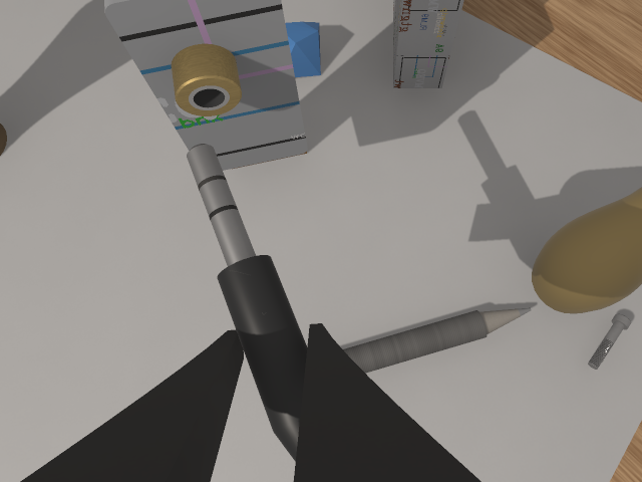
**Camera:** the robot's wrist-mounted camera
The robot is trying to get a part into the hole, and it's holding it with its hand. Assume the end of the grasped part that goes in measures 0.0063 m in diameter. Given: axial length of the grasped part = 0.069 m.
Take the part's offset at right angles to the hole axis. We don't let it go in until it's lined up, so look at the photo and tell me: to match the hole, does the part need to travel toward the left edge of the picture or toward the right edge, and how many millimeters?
Toward the right edge, 3.8 mm

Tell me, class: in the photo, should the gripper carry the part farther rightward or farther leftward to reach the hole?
It should carry it farther rightward.

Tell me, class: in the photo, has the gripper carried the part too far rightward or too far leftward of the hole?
It has carried it too far leftward.

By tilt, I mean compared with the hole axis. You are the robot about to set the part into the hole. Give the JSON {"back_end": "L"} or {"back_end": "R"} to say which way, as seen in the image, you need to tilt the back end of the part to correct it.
{"back_end": "L"}

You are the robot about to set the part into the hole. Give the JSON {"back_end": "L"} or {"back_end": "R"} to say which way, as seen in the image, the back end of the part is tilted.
{"back_end": "R"}

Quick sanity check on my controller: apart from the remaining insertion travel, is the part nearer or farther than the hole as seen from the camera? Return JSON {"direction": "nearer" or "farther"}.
{"direction": "farther"}
